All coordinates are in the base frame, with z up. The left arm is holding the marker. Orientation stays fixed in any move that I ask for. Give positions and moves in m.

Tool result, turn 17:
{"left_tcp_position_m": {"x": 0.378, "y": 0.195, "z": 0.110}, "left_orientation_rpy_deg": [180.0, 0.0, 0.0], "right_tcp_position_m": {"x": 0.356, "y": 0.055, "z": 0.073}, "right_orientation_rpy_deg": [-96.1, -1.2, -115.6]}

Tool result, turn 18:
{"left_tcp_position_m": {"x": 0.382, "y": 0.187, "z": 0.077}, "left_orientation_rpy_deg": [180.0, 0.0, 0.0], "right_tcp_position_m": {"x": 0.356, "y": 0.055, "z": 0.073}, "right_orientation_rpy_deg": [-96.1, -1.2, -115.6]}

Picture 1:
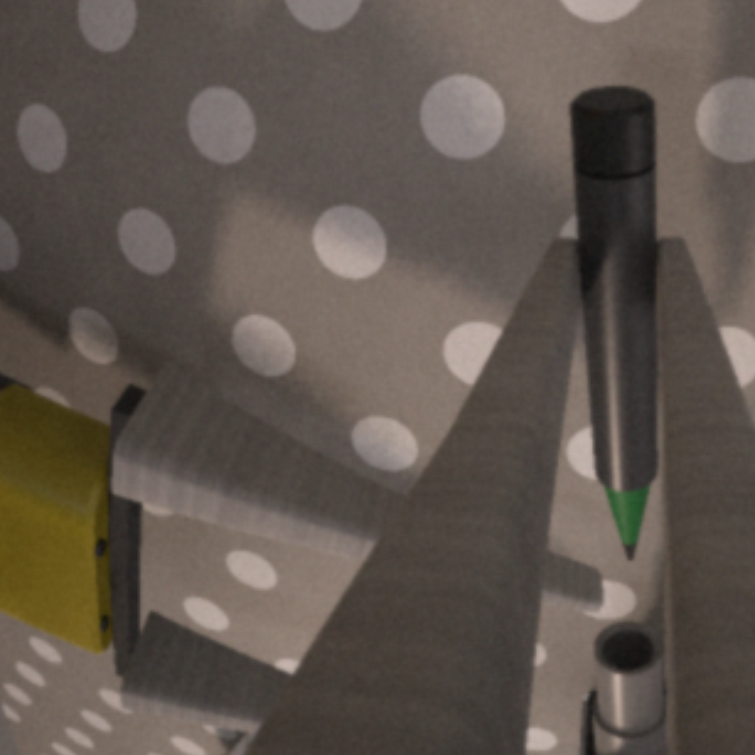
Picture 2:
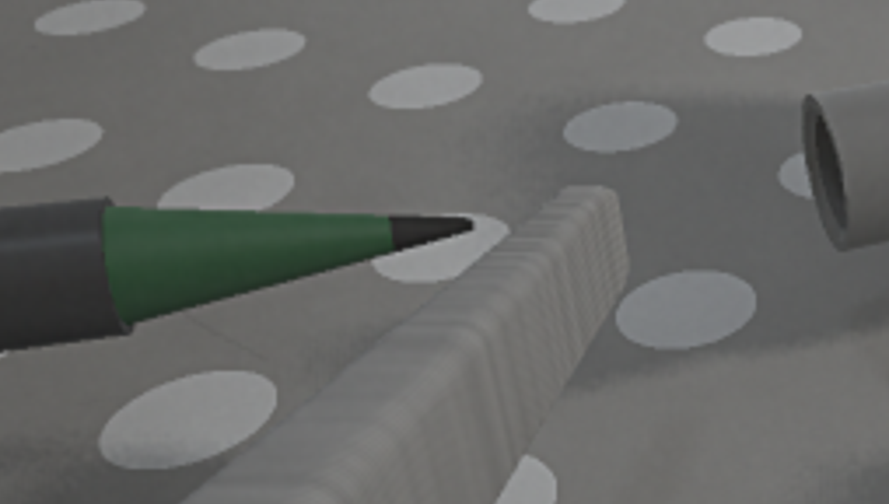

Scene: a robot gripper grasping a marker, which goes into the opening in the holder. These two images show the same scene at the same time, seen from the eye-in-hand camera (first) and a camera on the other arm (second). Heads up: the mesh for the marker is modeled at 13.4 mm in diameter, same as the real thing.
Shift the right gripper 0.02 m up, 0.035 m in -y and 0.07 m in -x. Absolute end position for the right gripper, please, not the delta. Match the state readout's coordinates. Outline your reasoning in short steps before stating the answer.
Now at {"x": 0.356, "y": 0.055, "z": 0.073}
Move by {"x": -0.070, "y": -0.035, "z": 0.020}
x: 0.356 - 0.070 = 0.286
y: 0.055 - 0.035 = 0.020
z: 0.073 + 0.020 = 0.093
Answer: {"x": 0.286, "y": 0.020, "z": 0.093}

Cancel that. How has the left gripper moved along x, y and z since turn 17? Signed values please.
{"x": 0.004, "y": -0.008, "z": -0.033}
